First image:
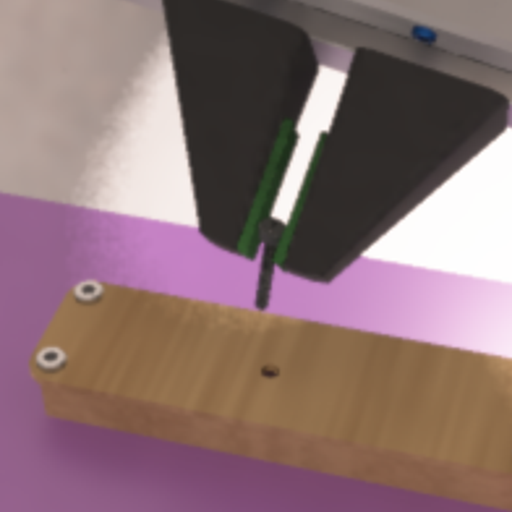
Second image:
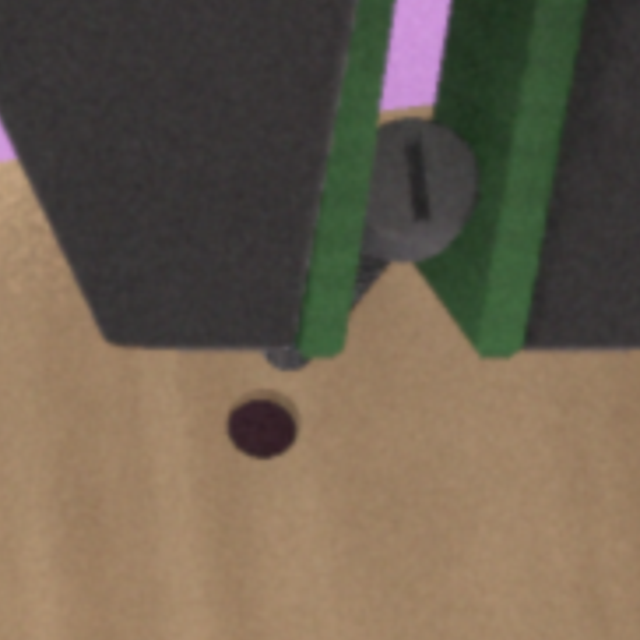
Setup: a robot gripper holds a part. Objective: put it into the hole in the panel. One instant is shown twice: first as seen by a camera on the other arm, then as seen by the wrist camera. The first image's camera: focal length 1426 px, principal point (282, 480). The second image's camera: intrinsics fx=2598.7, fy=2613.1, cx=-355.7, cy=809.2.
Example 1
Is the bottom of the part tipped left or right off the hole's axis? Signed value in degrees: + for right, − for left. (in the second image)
-8
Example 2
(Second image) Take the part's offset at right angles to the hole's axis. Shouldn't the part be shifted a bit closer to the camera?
No
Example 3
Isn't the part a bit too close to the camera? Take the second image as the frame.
Yes
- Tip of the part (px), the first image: (261, 305)
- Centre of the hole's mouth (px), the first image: (270, 371)
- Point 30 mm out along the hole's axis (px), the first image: (268, 267)
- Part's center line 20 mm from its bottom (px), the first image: (272, 235)
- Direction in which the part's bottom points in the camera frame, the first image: [-0.12, 0.60, 0.79]
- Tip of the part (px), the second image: (287, 345)
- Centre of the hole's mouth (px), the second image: (263, 423)
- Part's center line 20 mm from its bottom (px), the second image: (399, 199)
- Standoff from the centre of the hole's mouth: 21.2 mm
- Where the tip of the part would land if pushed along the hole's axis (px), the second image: (251, 463)
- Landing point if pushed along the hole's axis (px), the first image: (263, 377)
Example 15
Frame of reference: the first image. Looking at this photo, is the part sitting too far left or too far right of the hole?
It's sitting too far left.
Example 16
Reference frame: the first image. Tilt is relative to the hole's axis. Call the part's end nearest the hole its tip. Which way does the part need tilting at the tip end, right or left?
Right
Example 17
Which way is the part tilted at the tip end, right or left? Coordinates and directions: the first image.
Left
